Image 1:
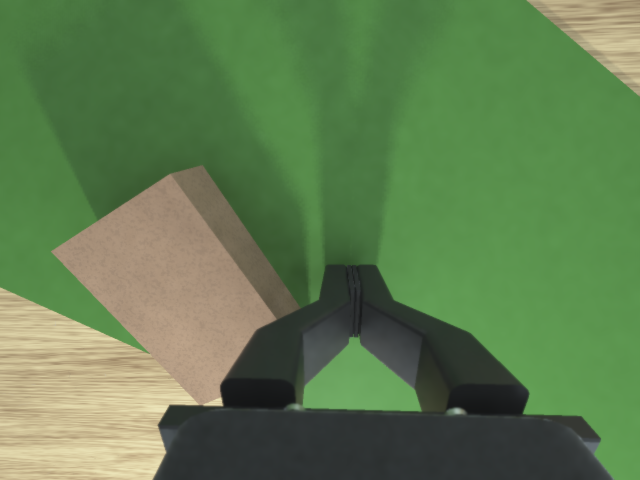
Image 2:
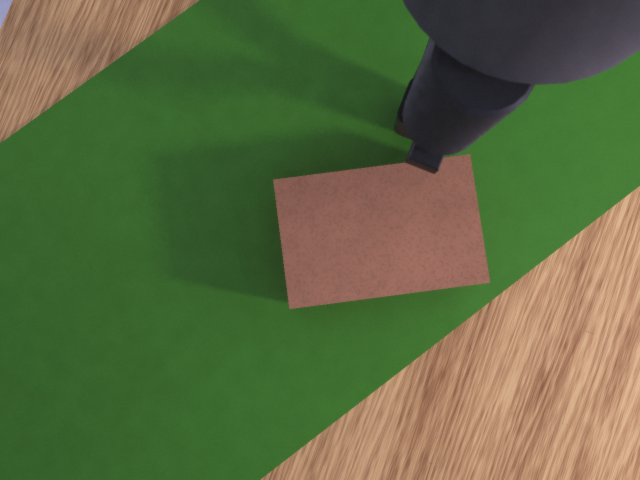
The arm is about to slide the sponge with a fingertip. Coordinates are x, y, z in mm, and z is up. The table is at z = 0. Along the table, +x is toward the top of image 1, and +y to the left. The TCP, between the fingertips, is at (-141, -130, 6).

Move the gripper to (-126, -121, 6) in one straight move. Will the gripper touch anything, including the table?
No.
